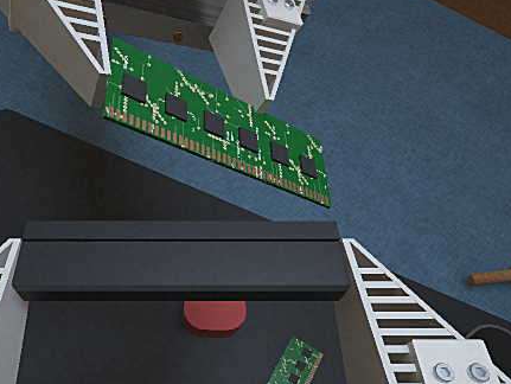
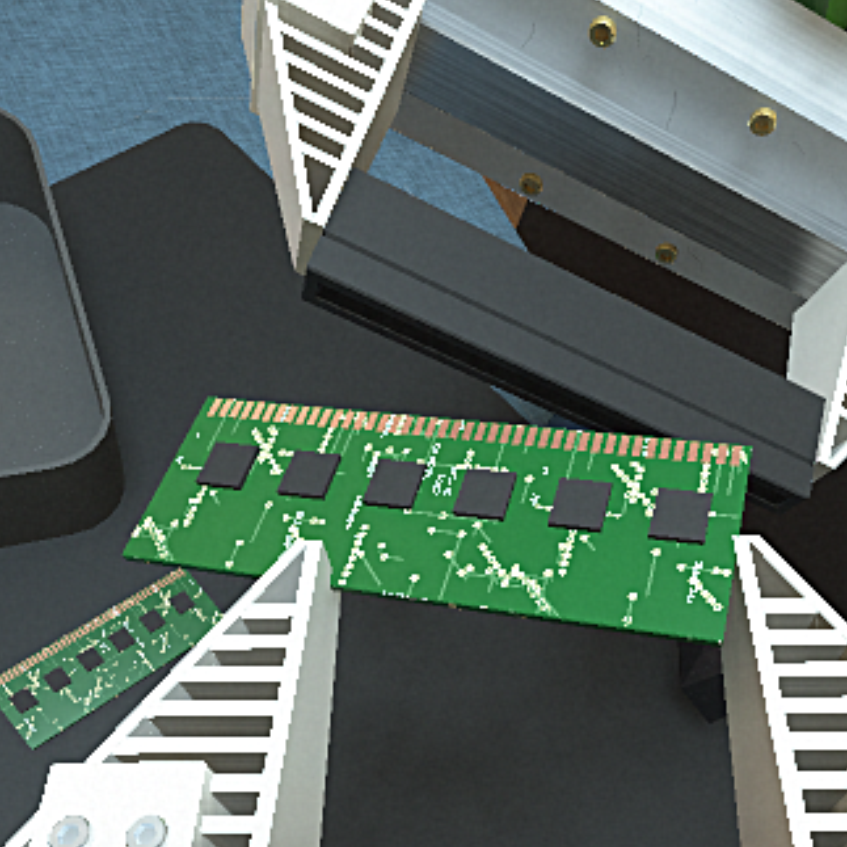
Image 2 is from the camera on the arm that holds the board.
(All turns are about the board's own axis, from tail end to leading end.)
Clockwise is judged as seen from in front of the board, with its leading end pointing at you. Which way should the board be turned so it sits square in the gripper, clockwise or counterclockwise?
counterclockwise
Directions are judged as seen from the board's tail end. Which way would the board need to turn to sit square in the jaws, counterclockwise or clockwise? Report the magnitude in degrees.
clockwise, 7 deg
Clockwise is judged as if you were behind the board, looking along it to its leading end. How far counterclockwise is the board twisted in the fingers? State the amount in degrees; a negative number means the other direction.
+7
